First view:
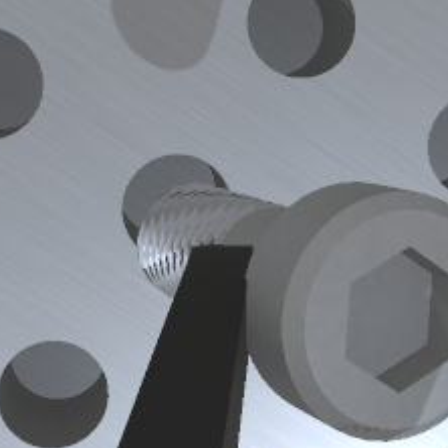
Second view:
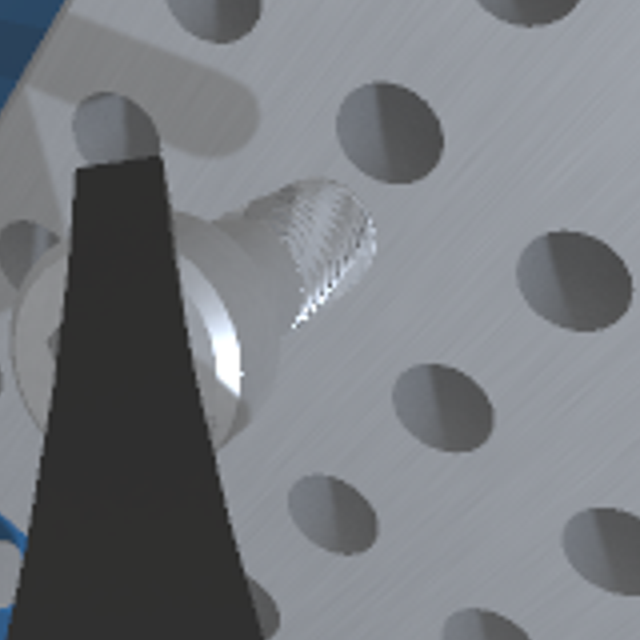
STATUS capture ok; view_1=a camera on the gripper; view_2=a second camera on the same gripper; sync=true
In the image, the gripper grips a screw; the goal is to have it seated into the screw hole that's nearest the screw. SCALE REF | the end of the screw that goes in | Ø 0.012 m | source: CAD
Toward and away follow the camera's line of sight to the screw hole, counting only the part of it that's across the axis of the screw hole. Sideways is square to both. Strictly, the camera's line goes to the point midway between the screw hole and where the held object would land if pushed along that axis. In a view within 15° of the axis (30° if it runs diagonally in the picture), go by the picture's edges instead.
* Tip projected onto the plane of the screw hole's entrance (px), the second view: (395, 135)
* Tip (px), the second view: (320, 234)
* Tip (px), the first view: (190, 241)
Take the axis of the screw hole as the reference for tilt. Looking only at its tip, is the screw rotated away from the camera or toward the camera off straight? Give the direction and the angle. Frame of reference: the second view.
Away from the camera, 15.3°
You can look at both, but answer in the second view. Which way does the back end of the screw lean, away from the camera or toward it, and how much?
Toward the camera, 15.3 degrees.
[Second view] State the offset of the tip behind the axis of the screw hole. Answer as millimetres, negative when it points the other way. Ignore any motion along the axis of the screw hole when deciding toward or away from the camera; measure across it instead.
-0.4
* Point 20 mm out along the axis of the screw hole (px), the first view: (188, 230)
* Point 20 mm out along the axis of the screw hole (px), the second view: (325, 218)
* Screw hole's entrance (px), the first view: (177, 208)
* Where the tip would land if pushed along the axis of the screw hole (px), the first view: (177, 215)
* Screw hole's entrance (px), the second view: (388, 134)
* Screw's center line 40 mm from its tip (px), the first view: (385, 313)
